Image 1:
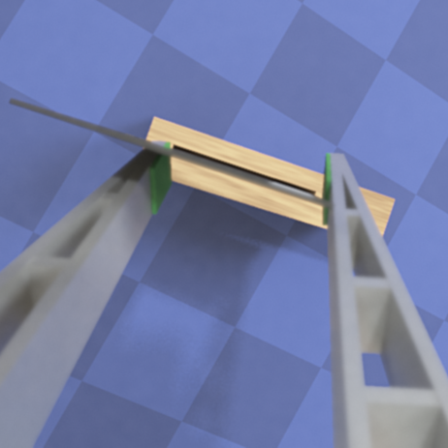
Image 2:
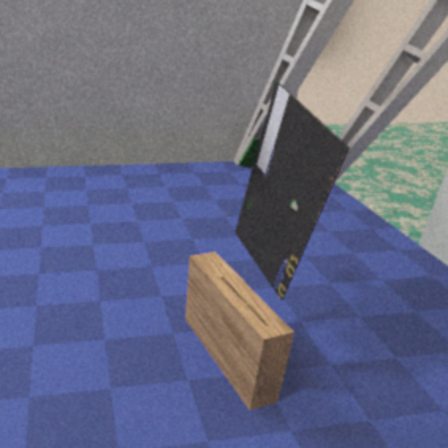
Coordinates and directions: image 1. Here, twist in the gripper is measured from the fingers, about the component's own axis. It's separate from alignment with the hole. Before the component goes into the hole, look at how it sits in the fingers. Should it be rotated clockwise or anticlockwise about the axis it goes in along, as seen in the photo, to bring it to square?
It should be rotated anticlockwise.

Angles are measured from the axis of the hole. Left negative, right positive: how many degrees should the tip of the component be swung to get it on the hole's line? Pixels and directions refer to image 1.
-14°

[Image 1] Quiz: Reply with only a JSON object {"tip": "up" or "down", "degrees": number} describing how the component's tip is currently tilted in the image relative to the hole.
{"tip": "down", "degrees": 7}

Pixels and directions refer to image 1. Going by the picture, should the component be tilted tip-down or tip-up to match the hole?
tip-up

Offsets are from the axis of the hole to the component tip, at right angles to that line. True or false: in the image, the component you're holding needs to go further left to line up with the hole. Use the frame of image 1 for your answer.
False

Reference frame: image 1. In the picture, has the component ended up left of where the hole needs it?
Yes

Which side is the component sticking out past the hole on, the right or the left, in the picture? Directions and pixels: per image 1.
left

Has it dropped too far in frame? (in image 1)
No

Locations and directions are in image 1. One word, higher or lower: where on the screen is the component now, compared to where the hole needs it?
higher
